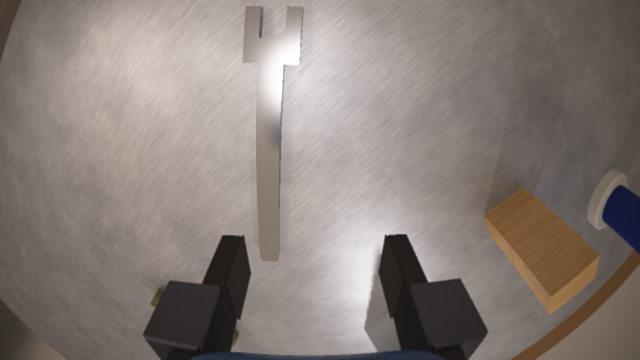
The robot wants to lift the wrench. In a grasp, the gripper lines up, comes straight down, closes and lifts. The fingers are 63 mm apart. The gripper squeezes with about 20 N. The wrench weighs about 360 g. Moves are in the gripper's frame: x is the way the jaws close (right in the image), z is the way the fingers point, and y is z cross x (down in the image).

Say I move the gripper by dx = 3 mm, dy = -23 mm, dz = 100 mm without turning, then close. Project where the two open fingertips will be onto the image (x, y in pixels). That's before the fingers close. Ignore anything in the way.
[275, 143] and [359, 143]

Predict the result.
A finger hits the wrench on the way in.

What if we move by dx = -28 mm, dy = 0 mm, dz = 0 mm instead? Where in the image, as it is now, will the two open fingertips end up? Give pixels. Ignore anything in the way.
[194, 252] and [321, 256]

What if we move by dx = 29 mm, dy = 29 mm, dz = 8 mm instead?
[310, 285] and [420, 279]
